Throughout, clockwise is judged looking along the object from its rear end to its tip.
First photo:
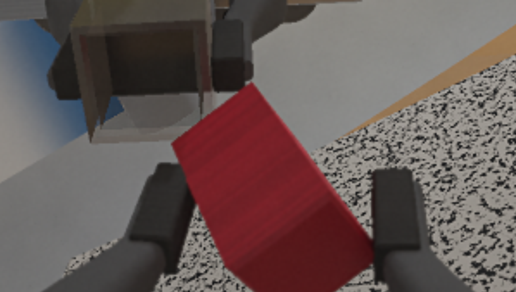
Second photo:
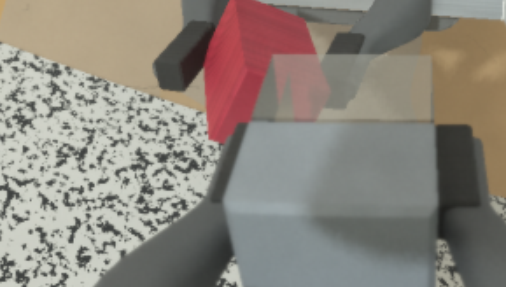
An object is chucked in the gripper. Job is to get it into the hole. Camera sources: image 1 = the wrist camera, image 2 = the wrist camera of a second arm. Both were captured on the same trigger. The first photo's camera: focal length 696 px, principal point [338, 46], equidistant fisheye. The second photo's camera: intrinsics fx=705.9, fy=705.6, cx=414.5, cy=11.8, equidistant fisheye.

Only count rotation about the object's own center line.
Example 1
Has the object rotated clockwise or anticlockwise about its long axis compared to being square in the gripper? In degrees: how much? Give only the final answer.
anticlockwise, 30°
